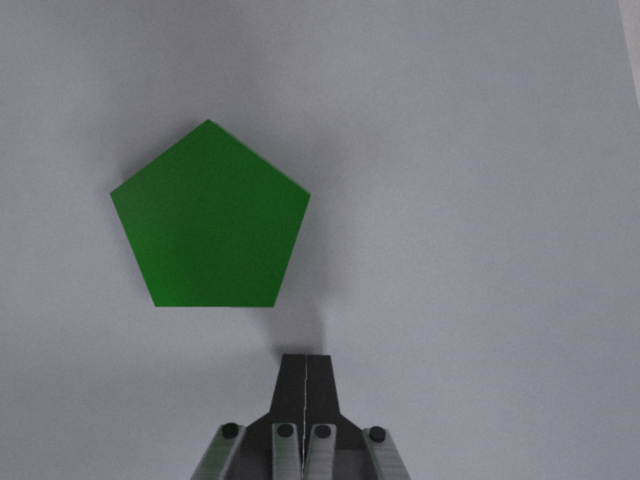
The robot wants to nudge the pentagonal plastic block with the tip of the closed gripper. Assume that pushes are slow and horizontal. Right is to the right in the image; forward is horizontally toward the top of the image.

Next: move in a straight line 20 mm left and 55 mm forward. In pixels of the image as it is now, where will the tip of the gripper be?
[247, 227]

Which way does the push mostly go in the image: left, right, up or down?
up

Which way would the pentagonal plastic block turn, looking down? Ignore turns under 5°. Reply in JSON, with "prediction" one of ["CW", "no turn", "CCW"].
{"prediction": "CCW"}

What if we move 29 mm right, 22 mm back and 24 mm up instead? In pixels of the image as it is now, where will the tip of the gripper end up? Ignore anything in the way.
[393, 468]

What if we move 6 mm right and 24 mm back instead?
[322, 430]

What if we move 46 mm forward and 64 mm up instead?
[299, 315]
